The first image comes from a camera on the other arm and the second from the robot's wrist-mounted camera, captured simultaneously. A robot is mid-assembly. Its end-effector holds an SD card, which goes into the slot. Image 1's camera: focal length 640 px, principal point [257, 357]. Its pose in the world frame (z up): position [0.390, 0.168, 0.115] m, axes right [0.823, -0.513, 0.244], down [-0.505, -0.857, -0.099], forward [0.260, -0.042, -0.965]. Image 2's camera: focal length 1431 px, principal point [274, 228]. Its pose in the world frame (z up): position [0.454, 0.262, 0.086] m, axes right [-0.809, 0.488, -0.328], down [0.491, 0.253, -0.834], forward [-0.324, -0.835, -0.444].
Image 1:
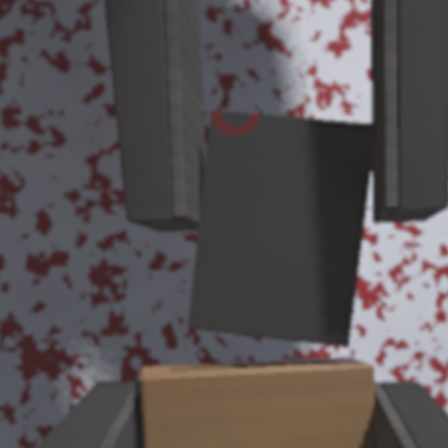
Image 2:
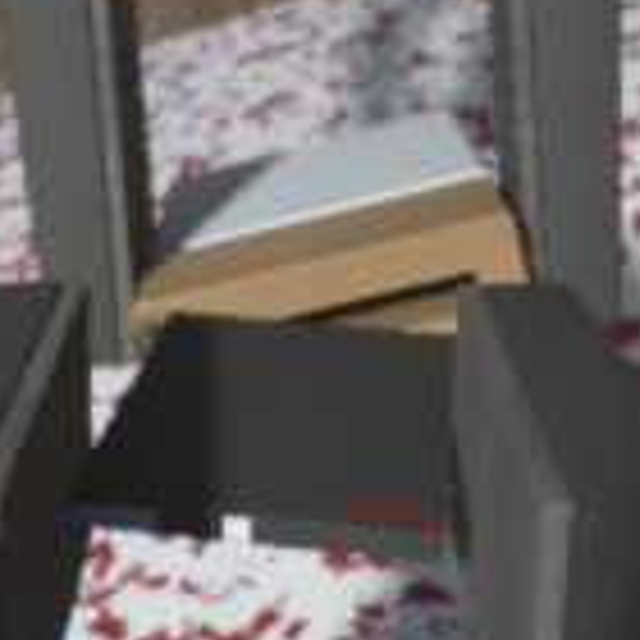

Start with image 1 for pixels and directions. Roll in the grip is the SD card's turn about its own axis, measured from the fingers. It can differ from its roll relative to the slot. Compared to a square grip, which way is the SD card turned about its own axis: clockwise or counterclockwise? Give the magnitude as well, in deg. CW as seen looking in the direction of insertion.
1 degree clockwise
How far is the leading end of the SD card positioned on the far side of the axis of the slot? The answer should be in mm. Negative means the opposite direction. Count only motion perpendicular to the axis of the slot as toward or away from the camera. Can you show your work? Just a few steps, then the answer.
Image 1: leading end at [267, 337], slot at [254, 365]
Image 2: leading end at [312, 333], slot at [336, 324]
Let g be the gap along the axis, d the offset away from image 1's camera, and s the offset to the right in image 1
s ≈ 2.1 mm
In image 1 it looks 4.1 mm out along the axis: 0.99 g + 0.12 d = 4.1
In image 2 it looks 0.5 mm out along the axis: 0.34 g + 0.94 d - 0.04 s = 0.5
Solving: g = 4.3 mm, d = -0.9 mm
Final answer: -0.9
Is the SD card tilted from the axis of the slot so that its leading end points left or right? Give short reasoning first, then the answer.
Leading end at [267, 337]
30 mm back along its center line: [292, 132]
If it were straight, that would be at [261, 129]
The difference has a component of 30.5 px right
At about 6.94 px/mm, that's 30.5 / 6.94 = 4.4 mm
Its tail end leans asin(4.4 / 30) = 8° that way, so its leading end points left
Final answer: left
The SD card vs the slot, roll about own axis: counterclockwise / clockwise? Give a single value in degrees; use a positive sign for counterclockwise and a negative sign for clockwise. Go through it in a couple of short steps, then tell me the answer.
Across its leading end, its midline runs from [188, 328] to [348, 347]
Matched to the slot, that would run from [187, 329] to [344, 346]
So it's rolled about 17° clockwise
Final answer: -17
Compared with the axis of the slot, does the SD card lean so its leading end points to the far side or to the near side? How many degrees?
2 degrees to the near side
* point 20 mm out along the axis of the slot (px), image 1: [250, 231]
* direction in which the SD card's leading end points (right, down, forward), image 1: [-0.12, 0.99, 0.07]
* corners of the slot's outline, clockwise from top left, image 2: [189, 340], [476, 269], [485, 308], [200, 377]
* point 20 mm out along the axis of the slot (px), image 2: [348, 418]
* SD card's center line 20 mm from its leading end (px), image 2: [278, 443]
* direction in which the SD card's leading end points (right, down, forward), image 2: [0.14, -0.32, 0.94]
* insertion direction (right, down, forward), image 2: [0.00, -0.28, 0.96]
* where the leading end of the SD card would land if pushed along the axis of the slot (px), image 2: [311, 316]
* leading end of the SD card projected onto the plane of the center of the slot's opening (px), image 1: [268, 366]
